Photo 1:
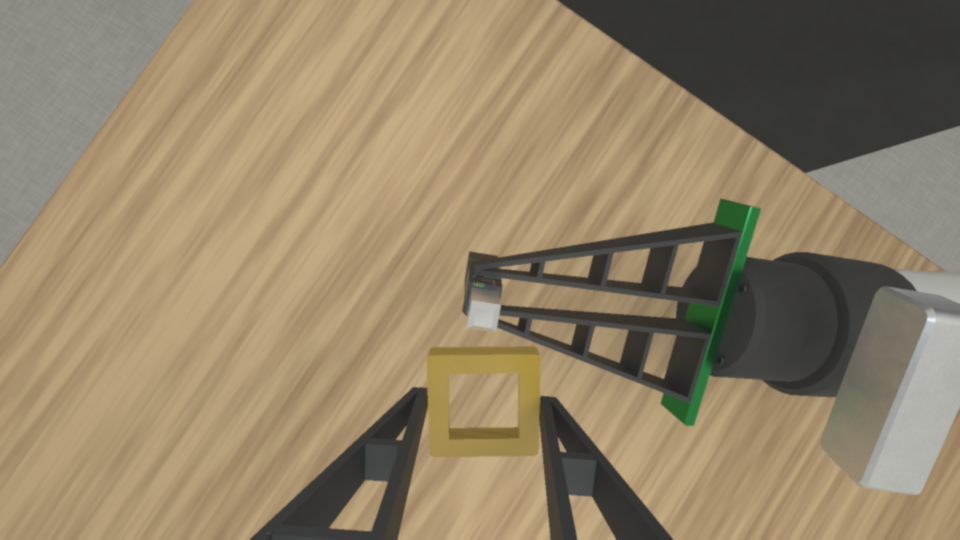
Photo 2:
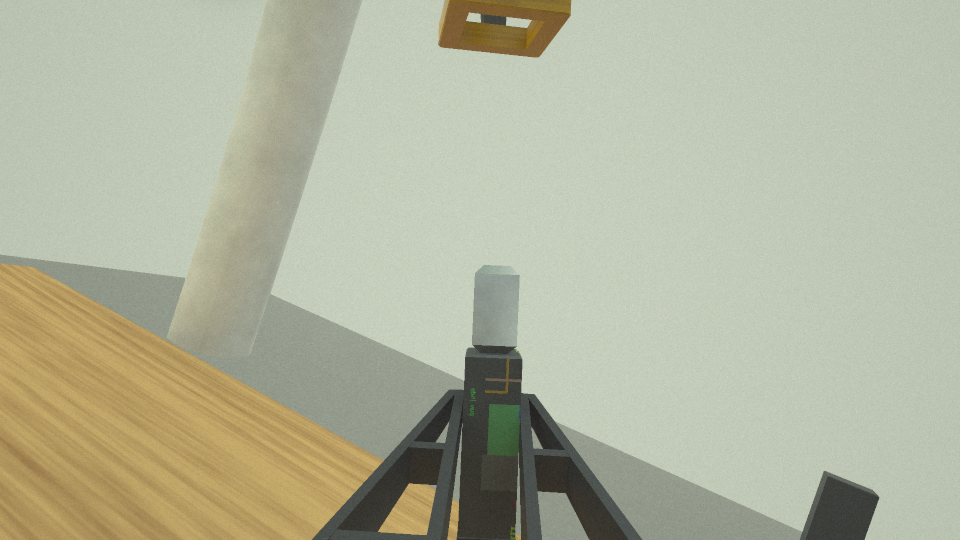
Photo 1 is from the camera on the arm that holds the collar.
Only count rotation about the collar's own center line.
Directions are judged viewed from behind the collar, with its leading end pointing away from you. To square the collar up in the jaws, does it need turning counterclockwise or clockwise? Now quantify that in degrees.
Clockwise, 4°
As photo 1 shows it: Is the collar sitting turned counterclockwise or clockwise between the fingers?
Counterclockwise
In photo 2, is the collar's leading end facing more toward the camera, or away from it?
Toward
